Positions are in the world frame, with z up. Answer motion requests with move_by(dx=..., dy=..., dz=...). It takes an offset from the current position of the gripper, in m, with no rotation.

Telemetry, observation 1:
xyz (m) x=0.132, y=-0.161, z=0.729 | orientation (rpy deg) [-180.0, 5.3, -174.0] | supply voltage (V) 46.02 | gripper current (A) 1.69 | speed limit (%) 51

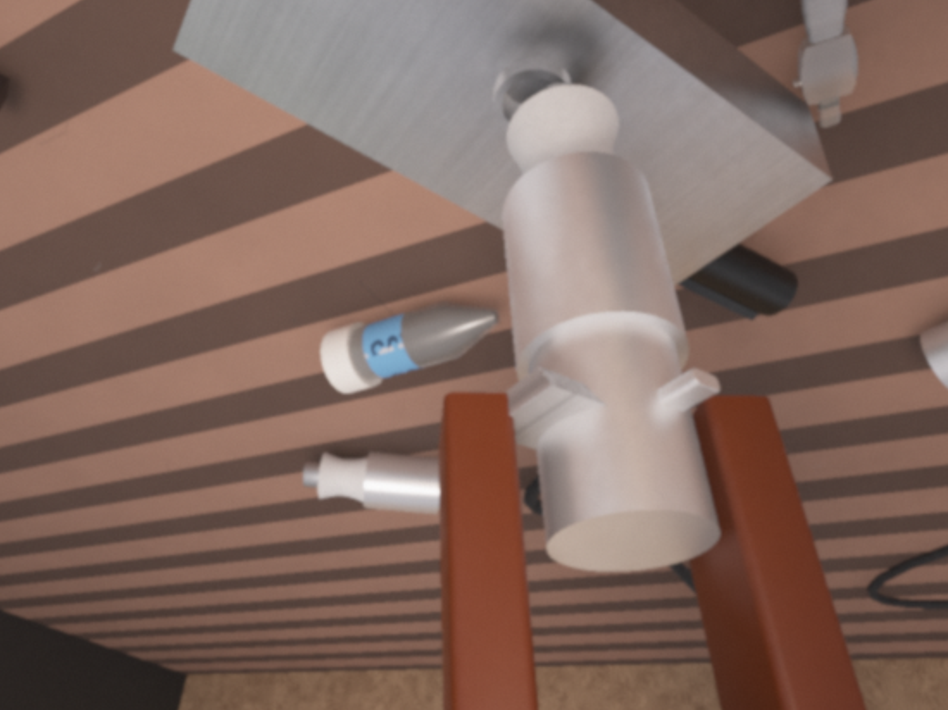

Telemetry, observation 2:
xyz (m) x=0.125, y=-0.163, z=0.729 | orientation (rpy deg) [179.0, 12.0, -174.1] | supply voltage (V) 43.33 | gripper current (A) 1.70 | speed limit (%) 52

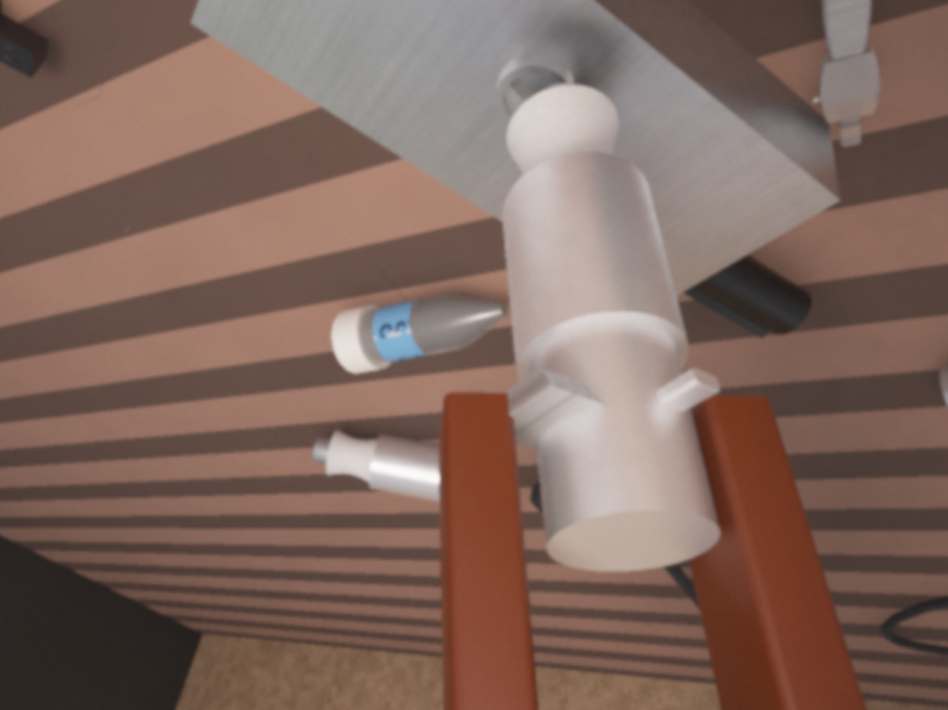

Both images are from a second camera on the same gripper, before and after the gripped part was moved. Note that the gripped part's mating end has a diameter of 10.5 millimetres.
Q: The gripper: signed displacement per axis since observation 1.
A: x=-0.007, y=-0.002, z=0.000
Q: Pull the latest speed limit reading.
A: 52%
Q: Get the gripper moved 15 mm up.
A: move_by(dx=0.000, dy=0.000, dz=0.015)
